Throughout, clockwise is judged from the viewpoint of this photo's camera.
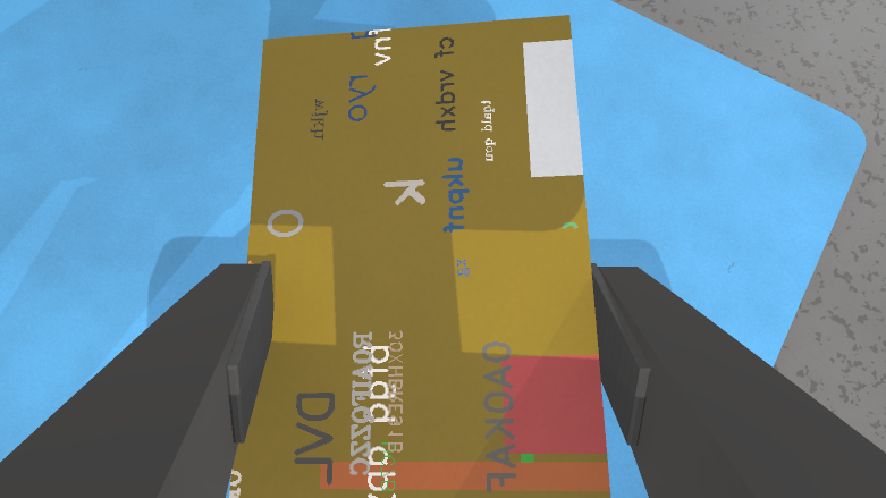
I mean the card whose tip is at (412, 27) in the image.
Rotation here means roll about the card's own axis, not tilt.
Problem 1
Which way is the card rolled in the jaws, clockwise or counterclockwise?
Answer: Counterclockwise
